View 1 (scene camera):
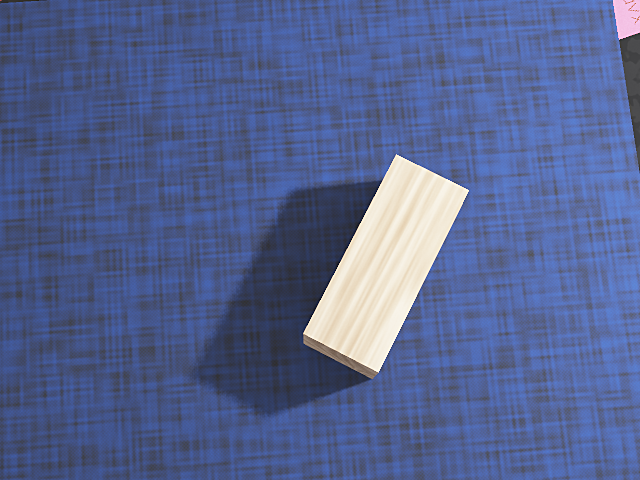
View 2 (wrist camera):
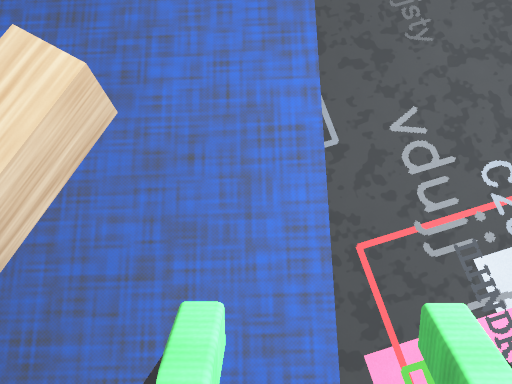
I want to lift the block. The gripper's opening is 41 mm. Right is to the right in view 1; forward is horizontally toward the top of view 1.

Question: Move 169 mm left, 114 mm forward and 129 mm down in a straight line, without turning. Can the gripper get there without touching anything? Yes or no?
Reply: No
